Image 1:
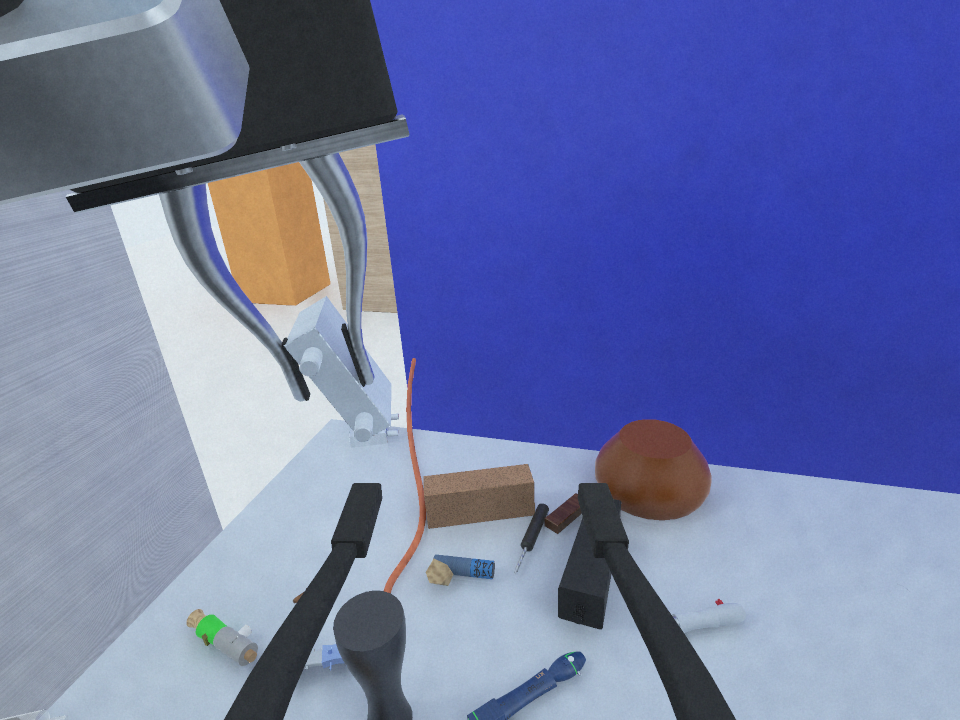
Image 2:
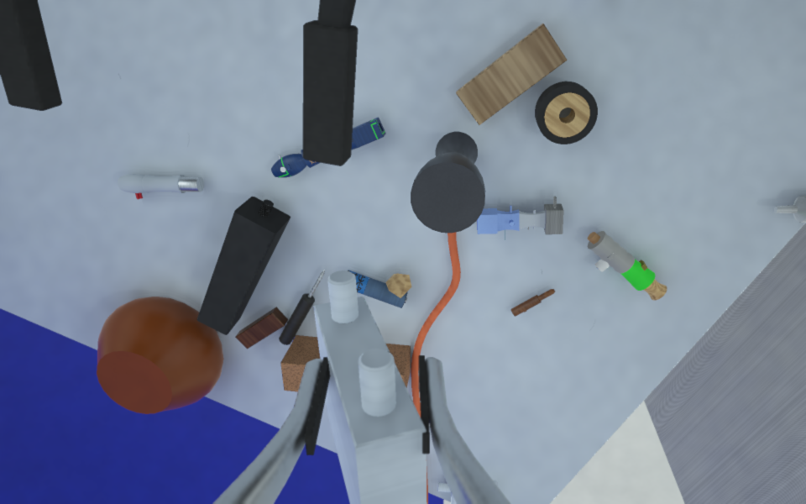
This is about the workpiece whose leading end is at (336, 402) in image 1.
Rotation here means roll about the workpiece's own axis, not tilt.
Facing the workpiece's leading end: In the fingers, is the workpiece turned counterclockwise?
yes
